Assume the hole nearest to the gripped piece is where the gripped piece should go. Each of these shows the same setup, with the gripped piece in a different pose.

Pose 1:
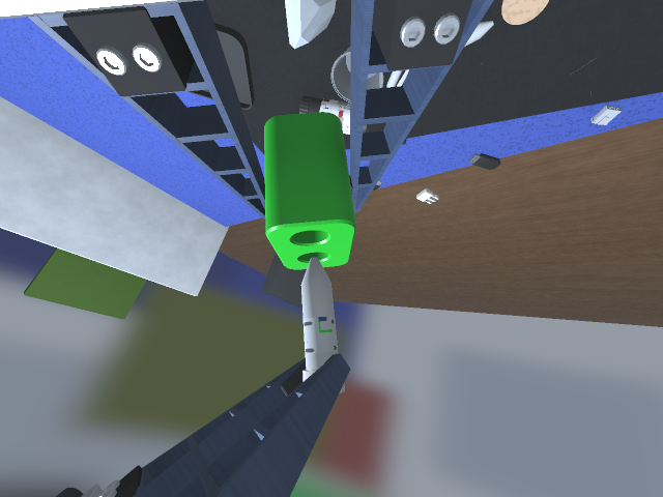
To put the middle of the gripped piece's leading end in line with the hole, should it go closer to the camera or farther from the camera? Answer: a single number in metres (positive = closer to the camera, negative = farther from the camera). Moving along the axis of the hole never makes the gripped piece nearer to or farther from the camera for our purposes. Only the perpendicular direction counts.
-0.0001
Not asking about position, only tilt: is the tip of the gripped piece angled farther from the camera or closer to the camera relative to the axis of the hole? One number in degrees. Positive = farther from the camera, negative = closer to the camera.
0
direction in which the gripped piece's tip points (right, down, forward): [-0.10, -0.94, 0.34]

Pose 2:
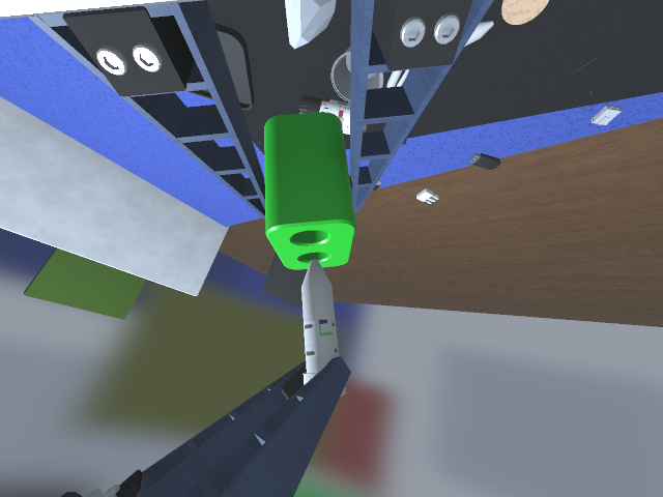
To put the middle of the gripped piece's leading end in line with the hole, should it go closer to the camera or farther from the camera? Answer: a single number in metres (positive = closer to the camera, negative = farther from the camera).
0.0000
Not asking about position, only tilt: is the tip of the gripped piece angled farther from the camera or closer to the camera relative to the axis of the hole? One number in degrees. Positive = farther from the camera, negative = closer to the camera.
0
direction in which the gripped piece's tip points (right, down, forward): [-0.10, -0.94, 0.34]

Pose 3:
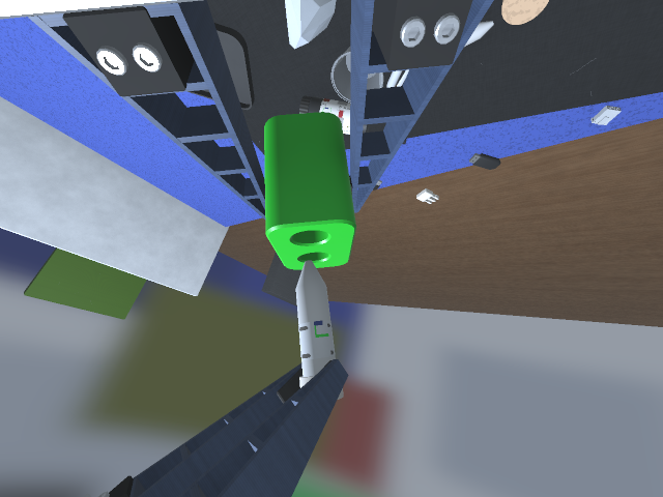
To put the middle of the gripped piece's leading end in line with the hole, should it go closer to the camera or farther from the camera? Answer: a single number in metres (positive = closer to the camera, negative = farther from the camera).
-0.0014
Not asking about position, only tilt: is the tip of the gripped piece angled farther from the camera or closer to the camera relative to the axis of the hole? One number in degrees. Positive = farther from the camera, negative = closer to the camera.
1
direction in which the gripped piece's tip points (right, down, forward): [-0.13, -0.93, 0.36]

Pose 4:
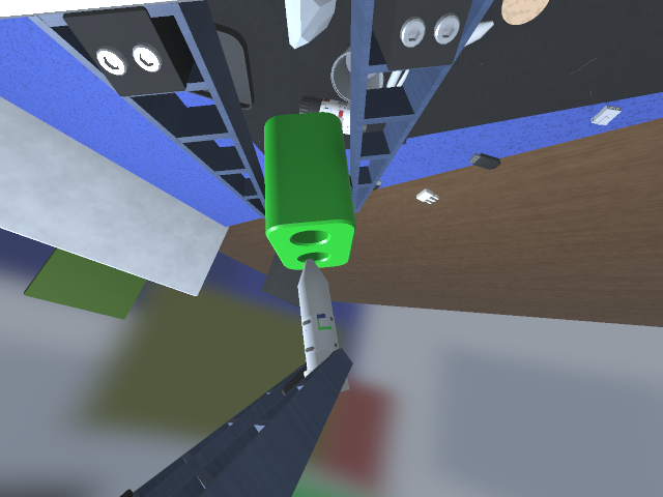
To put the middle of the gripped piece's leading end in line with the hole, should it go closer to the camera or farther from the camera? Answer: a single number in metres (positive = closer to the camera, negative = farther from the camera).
0.0018
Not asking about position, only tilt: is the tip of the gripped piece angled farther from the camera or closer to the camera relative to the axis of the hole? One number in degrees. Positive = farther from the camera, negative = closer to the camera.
7
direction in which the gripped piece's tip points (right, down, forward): [-0.16, -0.88, 0.45]

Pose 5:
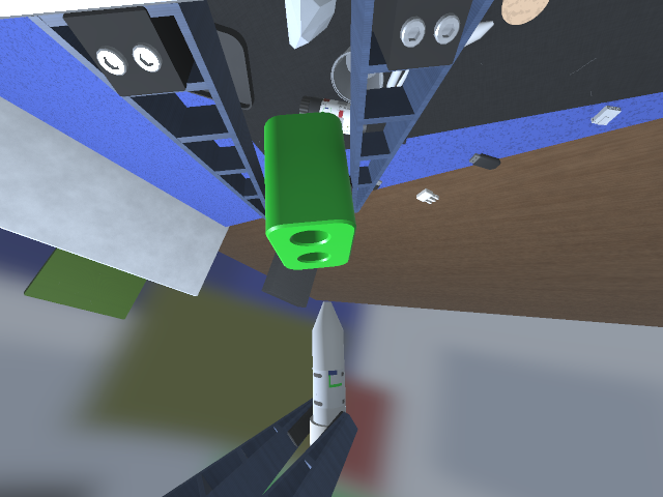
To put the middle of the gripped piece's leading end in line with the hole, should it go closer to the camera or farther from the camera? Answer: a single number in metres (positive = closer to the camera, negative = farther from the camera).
0.0027
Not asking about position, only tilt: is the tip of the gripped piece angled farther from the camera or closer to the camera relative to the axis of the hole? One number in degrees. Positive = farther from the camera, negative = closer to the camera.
-7
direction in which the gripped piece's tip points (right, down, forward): [-0.03, -0.98, 0.22]

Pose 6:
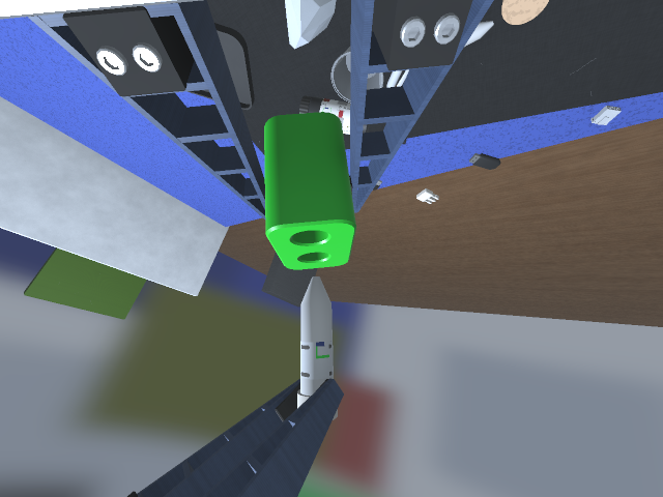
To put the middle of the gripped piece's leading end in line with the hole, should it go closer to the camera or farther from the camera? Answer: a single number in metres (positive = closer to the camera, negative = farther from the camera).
-0.0002
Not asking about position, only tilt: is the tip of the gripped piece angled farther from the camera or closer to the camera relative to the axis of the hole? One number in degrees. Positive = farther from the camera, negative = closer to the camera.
-5
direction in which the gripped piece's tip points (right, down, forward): [-0.03, -0.97, 0.26]

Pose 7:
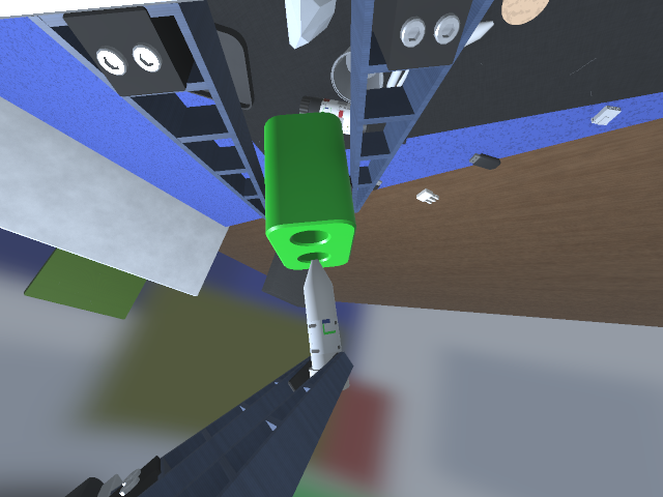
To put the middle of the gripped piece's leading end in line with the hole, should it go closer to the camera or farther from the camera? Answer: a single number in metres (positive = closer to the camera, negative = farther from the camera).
0.0029
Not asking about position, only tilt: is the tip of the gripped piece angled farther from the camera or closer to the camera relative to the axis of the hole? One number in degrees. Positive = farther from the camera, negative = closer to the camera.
-6
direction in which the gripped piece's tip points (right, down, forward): [-0.13, -0.96, 0.24]
